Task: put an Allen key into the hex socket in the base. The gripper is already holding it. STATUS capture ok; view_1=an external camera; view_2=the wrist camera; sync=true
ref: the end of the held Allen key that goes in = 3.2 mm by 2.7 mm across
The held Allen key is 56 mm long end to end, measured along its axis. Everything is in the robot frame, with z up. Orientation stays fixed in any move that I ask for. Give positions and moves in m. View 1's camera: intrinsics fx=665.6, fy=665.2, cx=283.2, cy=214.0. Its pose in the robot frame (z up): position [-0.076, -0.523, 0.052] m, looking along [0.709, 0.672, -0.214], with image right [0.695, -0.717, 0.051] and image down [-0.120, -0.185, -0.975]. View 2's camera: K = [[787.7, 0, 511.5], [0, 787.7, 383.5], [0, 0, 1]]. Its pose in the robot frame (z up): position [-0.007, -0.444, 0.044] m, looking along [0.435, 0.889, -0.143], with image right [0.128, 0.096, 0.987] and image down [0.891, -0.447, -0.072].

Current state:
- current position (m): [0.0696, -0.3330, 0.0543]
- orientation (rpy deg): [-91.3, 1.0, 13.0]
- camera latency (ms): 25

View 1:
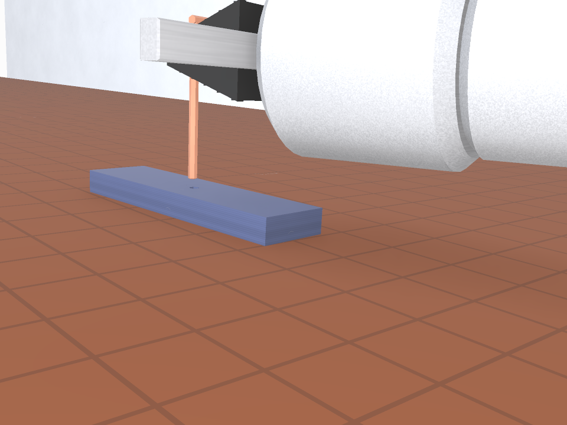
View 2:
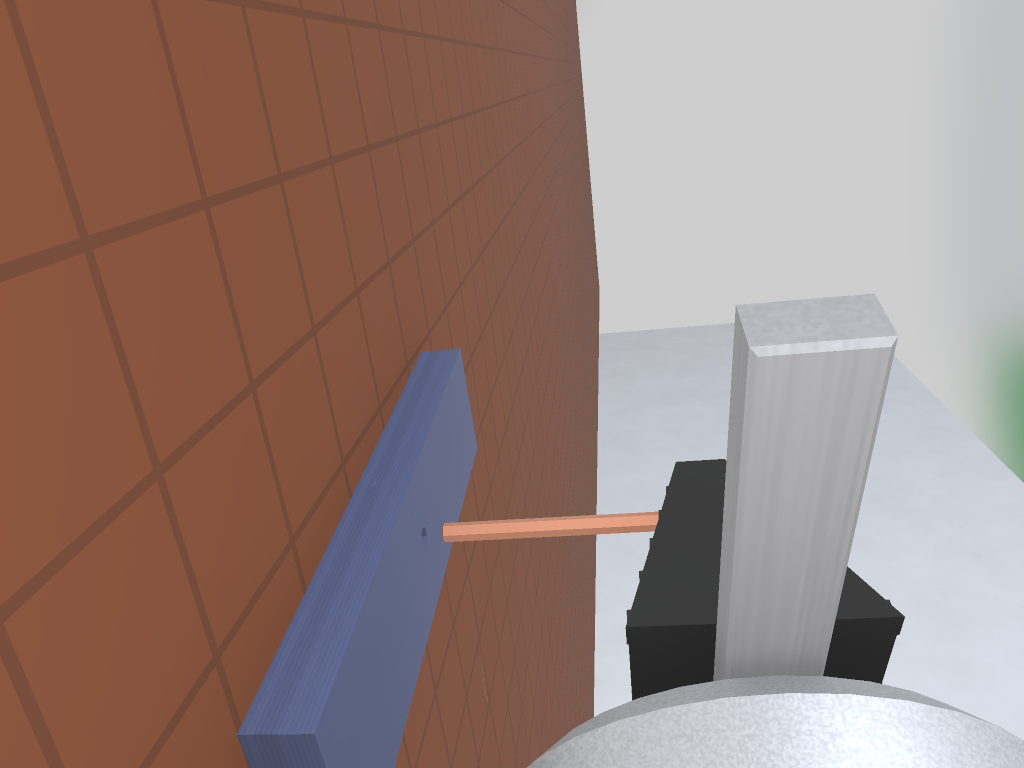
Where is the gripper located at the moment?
[0.0696, -0.3330, 0.0543]
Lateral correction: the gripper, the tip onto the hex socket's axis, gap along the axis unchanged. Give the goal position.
[0.0698, -0.3339, 0.0543]
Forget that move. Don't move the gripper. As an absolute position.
[0.0696, -0.3330, 0.0543]
